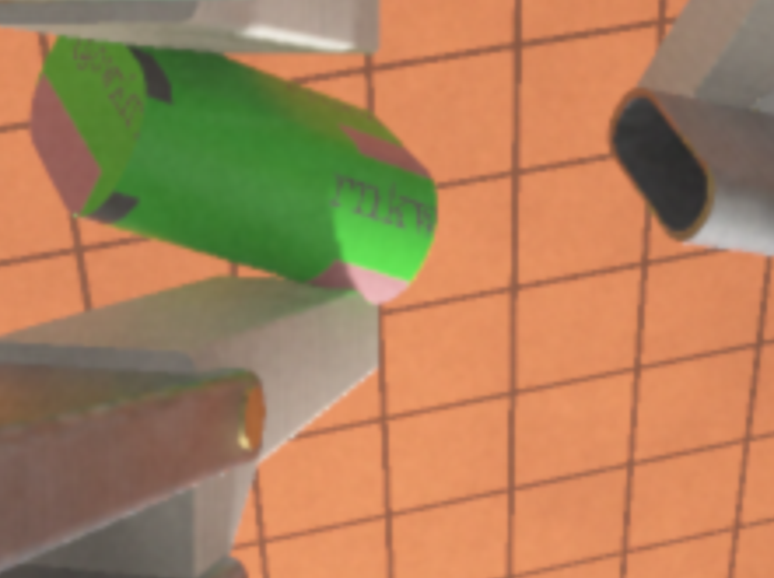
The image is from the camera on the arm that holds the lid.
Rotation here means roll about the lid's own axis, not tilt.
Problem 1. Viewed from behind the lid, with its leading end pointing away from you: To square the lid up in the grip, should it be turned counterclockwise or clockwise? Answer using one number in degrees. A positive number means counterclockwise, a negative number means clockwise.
27
